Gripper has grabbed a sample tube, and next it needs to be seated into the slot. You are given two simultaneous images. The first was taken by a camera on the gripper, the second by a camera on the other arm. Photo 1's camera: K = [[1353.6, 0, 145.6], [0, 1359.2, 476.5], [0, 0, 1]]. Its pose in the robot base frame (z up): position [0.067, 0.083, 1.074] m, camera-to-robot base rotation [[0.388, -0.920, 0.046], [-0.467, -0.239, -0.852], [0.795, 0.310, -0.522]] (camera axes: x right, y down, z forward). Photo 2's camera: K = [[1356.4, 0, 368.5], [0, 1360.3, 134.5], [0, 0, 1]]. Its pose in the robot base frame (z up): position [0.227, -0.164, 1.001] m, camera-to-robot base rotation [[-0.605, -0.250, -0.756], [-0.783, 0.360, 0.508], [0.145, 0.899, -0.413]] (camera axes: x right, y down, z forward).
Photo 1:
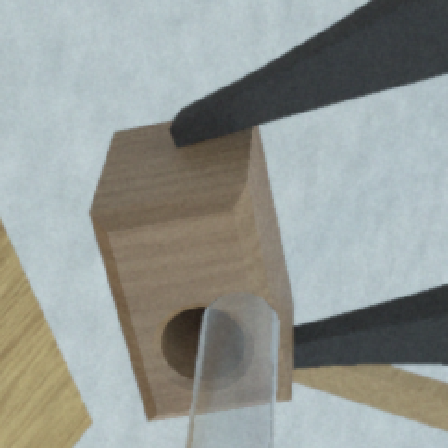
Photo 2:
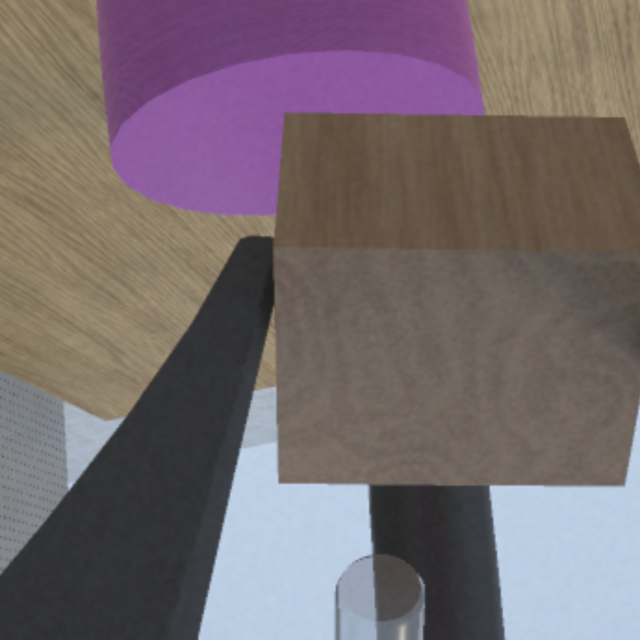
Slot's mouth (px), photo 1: (202, 348)
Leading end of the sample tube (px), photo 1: (240, 322)
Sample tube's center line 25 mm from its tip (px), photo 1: (231, 429)
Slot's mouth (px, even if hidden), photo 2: (491, 424)
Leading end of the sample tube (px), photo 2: (380, 587)
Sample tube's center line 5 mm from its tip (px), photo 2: (379, 615)
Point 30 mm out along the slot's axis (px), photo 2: (474, 600)
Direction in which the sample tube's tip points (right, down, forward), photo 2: [0.02, -0.84, -0.55]
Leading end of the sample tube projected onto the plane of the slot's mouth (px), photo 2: (384, 483)
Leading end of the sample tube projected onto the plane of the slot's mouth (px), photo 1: (245, 265)
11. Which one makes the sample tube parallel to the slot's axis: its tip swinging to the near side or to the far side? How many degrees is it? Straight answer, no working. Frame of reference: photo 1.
Far side, 1°
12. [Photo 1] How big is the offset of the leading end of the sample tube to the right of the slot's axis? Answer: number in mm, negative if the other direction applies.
+4.9
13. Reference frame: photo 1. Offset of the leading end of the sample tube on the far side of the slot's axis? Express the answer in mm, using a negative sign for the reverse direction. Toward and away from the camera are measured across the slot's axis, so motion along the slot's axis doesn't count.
-14.1
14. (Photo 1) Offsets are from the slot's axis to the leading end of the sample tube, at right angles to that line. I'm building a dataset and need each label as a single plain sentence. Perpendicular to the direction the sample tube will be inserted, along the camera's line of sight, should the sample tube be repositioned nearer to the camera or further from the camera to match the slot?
It should be repositioned further from the camera.
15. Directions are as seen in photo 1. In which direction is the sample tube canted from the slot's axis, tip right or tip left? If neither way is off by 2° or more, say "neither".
neither
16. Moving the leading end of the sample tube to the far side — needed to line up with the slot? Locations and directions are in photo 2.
Yes
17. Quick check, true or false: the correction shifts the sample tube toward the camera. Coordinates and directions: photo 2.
False
